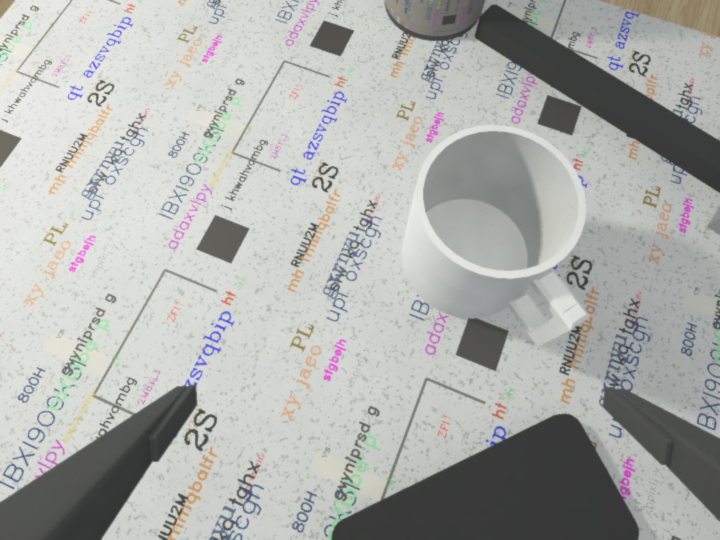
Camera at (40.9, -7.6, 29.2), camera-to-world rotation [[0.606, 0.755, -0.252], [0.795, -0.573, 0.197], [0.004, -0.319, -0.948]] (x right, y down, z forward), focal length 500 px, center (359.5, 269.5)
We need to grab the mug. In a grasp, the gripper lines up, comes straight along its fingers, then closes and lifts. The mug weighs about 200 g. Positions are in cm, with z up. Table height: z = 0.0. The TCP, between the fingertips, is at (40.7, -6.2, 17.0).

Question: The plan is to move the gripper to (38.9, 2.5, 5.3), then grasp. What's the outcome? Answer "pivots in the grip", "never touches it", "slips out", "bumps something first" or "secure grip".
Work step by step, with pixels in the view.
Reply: Open fingertips: (397, 276) and (588, 277)
Their height above the table: 5.3 cm
Way in: clear.
The fingers overlap it by 2.3 cm from their tips.
Width at the pads: 5.7 cm
Once gripped, the pads press on it head-on.
Weight: about 200 g
Center of mass: (484, 243)
The pads can hold that.
Answer: secure grip
